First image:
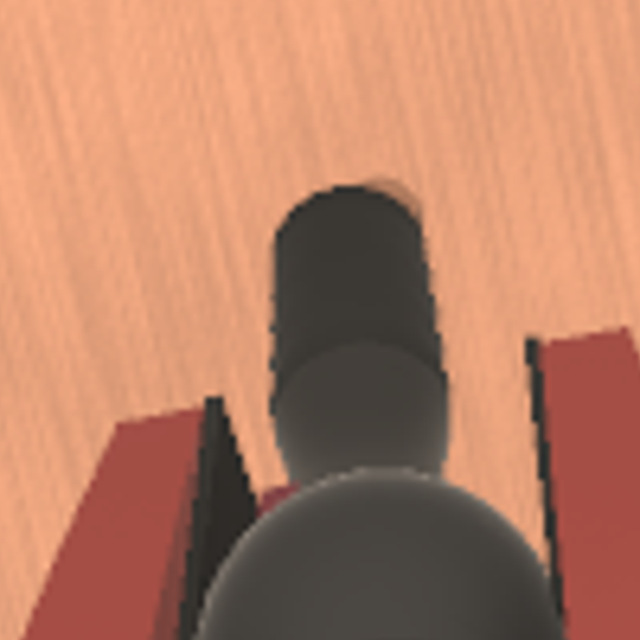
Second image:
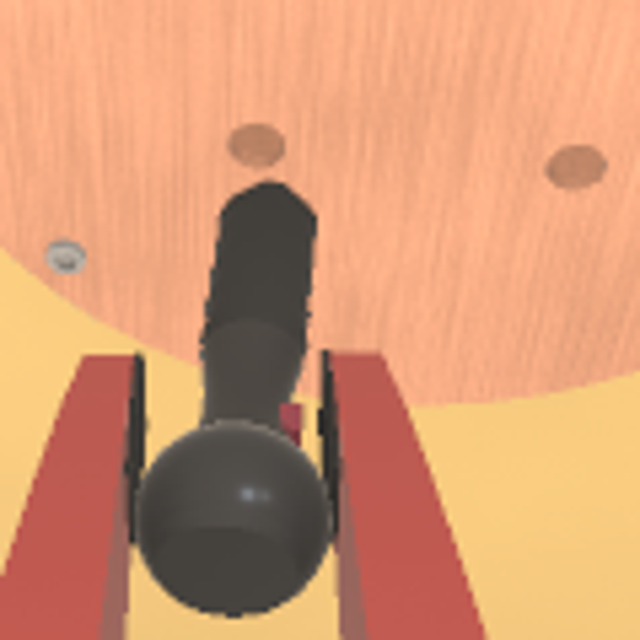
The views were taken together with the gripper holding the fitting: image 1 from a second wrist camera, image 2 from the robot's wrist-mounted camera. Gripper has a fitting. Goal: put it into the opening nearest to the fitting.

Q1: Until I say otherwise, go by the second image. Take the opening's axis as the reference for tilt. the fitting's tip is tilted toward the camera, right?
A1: no
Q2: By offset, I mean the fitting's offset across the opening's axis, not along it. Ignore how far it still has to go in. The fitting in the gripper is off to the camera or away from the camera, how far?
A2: Away from the camera, 3 mm.
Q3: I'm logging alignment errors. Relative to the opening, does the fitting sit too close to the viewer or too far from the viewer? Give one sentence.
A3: It sits too far from the viewer.
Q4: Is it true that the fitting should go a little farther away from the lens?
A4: No
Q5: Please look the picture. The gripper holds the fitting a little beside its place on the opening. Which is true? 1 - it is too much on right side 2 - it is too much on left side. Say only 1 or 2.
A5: 1
